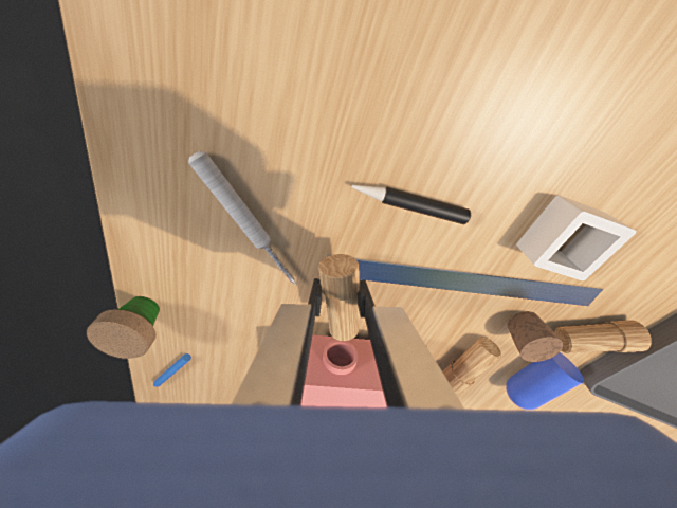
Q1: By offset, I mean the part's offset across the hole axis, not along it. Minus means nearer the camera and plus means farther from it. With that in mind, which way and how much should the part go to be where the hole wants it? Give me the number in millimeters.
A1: -3 mm
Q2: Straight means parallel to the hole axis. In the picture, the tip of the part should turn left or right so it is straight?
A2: left
